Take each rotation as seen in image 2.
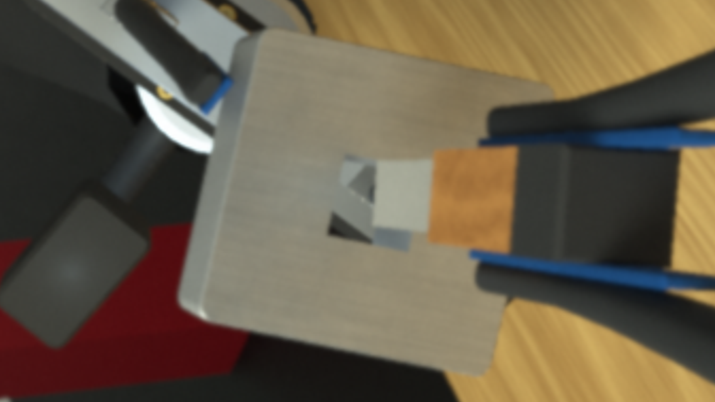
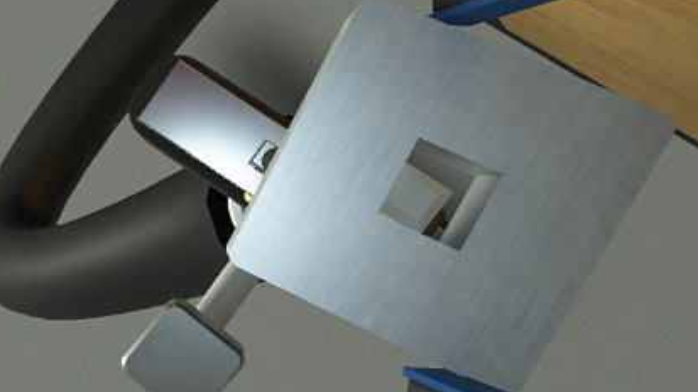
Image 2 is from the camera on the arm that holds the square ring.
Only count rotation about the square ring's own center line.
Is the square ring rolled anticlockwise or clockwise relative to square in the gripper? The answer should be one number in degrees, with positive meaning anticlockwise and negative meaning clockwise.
-24
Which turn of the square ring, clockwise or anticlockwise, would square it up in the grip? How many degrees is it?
Anticlockwise, 24°
